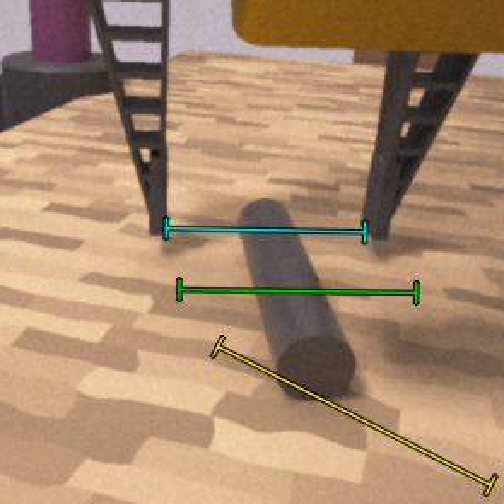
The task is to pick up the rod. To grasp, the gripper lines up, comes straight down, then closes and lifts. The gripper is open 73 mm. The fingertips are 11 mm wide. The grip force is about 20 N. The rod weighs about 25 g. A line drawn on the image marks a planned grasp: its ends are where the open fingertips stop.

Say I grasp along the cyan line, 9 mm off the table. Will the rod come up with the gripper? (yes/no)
yes
